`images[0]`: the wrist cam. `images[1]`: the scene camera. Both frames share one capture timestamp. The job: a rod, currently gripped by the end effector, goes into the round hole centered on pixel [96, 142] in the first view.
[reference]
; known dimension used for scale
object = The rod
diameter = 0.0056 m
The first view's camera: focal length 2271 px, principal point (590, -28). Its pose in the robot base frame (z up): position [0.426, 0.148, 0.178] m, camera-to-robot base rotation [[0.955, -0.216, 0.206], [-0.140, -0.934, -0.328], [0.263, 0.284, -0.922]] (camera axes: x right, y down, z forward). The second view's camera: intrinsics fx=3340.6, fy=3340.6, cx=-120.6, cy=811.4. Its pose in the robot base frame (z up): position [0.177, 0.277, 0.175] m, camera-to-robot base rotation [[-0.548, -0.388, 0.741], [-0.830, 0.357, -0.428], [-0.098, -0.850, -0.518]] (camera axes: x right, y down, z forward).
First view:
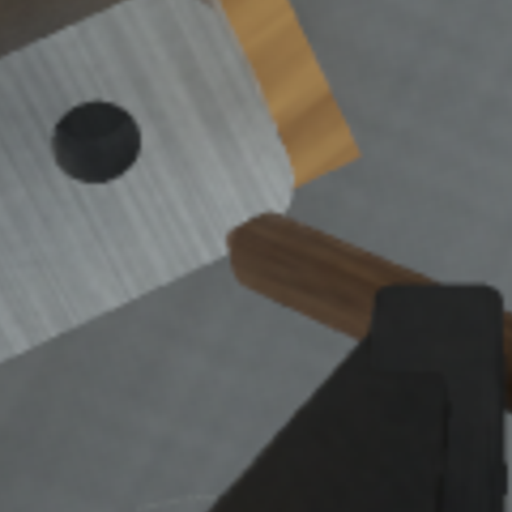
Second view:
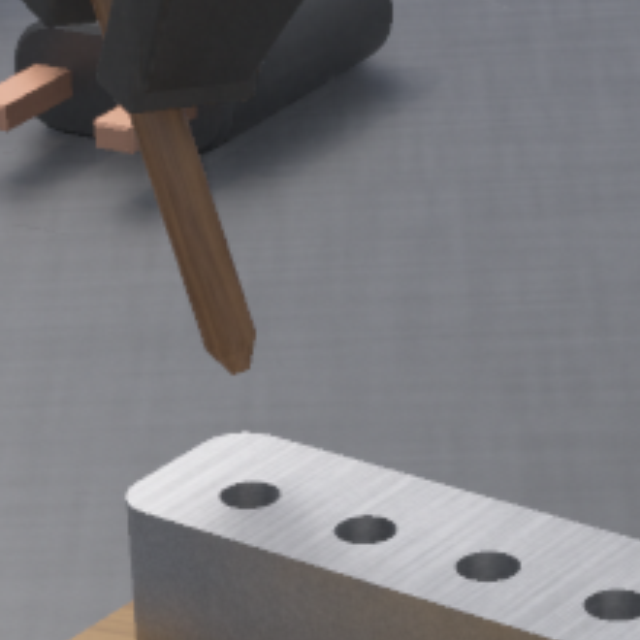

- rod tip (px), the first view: (237, 238)
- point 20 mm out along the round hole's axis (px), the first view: (116, 253)
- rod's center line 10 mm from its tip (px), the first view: (322, 277)
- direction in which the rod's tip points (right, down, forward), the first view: [-0.68, -0.17, 0.71]
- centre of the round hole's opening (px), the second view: (249, 495)
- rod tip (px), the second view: (241, 372)
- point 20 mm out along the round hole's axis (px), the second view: (241, 314)
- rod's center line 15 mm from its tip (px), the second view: (195, 233)
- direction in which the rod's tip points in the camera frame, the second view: [0.32, 0.94, 0.11]
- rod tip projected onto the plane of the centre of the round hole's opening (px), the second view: (244, 453)
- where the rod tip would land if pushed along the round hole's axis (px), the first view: (222, 188)
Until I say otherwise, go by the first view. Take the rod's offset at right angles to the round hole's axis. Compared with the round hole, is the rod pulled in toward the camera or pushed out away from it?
Pushed out
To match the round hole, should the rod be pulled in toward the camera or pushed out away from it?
Pulled in
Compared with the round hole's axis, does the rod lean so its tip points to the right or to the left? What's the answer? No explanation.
left
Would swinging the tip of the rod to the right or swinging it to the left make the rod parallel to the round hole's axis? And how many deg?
28° right
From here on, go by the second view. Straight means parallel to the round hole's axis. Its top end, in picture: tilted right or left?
left
